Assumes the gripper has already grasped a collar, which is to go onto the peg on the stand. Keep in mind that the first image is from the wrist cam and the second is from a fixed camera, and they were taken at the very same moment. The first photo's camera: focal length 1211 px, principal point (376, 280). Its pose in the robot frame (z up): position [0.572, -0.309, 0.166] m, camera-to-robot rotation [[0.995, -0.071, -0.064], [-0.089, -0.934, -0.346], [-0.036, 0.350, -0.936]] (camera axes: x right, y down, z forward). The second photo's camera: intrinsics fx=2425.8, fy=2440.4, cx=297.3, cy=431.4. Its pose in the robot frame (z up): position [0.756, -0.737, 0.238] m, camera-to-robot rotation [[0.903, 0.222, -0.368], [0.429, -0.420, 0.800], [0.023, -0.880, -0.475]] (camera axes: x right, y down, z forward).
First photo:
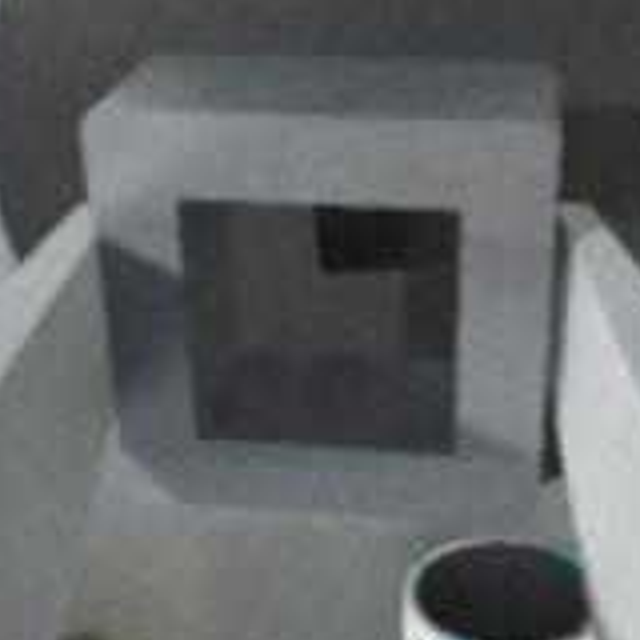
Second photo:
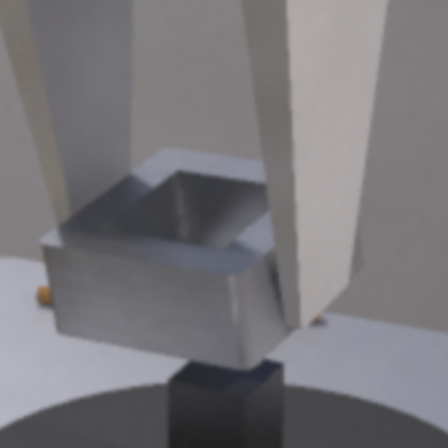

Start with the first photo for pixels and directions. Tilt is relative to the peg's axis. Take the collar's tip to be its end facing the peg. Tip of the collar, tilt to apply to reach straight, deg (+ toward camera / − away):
-6°
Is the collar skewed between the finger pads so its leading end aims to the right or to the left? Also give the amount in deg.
Right, 7 degrees
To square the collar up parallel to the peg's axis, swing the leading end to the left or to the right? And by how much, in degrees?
Left, 5 degrees
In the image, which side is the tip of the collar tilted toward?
Right
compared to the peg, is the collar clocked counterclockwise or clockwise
clockwise
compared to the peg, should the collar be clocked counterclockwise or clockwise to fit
counterclockwise
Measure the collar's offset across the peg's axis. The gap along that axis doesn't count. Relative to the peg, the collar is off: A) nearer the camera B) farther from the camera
B
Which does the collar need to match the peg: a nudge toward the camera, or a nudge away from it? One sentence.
It needs a nudge toward the camera.
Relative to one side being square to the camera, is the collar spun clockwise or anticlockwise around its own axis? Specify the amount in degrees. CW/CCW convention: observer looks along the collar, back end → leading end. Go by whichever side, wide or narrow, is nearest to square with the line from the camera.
Anticlockwise, 19 degrees
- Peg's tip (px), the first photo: (381, 206)
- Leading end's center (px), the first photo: (349, 250)
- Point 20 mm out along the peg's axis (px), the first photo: (375, 259)
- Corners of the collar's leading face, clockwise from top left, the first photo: (141, 52), (559, 63), (537, 429), (174, 406)
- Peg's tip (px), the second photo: (226, 371)
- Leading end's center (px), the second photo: (211, 299)
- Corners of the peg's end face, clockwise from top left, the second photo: (167, 379), (208, 344), (285, 363), (246, 398)
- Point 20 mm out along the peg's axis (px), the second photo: (227, 278)
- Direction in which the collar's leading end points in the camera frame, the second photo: [0.11, 0.86, 0.50]
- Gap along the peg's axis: 15.0 mm
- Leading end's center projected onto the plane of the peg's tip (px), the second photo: (211, 368)
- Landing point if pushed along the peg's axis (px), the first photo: (356, 211)
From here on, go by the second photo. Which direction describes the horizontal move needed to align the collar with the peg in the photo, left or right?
Right
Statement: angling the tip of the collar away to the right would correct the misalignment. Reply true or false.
false
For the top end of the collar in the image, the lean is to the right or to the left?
left
